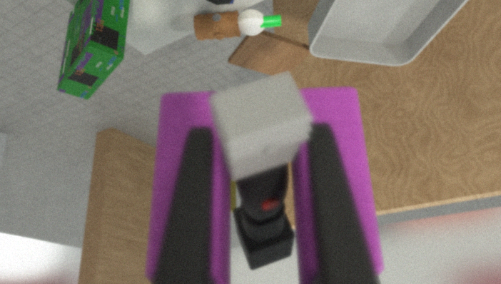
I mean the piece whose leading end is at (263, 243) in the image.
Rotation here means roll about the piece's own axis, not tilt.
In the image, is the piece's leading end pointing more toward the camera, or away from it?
away

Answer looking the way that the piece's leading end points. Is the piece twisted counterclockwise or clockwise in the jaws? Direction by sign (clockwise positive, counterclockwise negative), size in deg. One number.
-19

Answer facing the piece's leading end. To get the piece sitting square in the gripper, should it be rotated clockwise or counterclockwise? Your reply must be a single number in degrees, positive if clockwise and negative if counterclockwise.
-19

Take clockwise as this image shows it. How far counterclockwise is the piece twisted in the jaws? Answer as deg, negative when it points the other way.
19

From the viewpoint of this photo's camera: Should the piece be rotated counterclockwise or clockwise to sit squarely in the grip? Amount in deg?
19° clockwise
